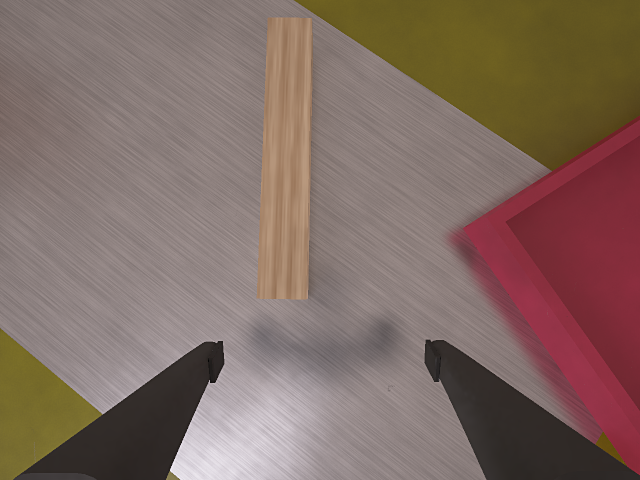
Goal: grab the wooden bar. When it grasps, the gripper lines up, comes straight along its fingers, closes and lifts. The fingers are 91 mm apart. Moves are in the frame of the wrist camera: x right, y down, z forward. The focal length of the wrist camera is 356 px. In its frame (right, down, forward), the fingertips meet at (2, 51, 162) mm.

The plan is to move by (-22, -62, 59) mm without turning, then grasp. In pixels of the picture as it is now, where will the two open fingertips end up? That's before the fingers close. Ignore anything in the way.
(214, 221) and (361, 220)

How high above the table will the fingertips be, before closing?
13 mm

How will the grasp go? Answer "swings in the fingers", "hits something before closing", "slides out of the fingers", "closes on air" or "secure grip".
secure grip

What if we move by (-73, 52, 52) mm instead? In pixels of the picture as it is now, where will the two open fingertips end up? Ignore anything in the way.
(126, 411) and (277, 410)

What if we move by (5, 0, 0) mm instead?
(235, 352) and (436, 350)

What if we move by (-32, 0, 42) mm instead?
(187, 329) and (346, 328)

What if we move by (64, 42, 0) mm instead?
(364, 443) and (565, 443)

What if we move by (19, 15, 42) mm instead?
(276, 355) and (436, 354)

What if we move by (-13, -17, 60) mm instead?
(229, 294) and (375, 293)

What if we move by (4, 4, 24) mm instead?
(244, 345) and (419, 344)
